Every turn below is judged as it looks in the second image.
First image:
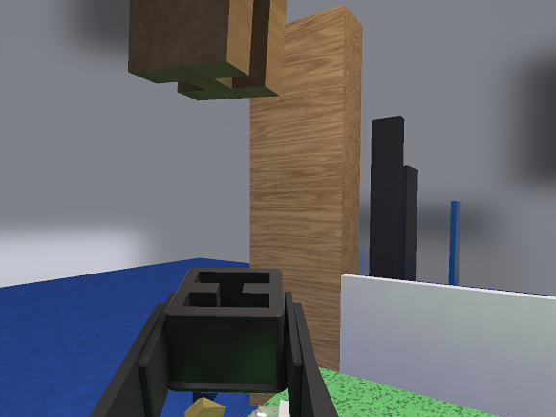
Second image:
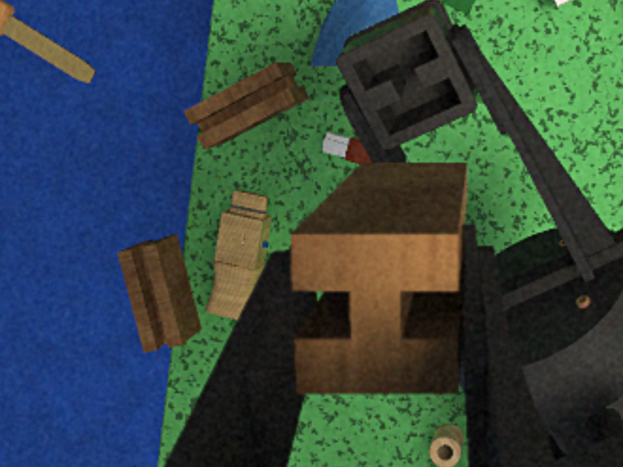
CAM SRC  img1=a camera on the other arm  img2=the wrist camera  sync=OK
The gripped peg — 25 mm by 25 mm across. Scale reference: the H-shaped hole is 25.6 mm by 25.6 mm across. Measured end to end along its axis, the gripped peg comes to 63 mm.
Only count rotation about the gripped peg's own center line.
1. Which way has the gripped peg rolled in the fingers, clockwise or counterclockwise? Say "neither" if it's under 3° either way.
neither
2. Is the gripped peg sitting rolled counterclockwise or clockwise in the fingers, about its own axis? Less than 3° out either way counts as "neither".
neither
